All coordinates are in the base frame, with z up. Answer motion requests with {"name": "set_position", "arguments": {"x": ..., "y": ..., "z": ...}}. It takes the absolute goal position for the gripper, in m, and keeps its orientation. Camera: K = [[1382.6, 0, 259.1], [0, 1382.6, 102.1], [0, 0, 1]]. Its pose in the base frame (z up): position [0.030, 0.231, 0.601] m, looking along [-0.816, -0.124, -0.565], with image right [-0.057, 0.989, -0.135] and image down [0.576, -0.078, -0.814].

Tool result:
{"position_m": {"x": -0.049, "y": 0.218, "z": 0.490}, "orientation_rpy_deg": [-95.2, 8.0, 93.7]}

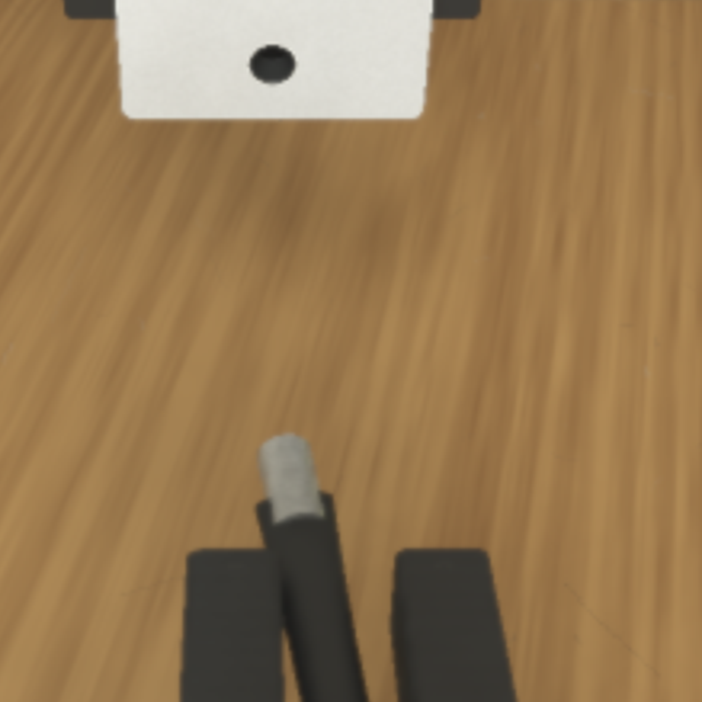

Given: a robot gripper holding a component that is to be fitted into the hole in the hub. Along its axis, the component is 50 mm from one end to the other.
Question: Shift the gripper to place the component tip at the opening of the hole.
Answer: {"name": "set_position", "arguments": {"x": -0.114, "y": 0.214, "z": 0.494}}
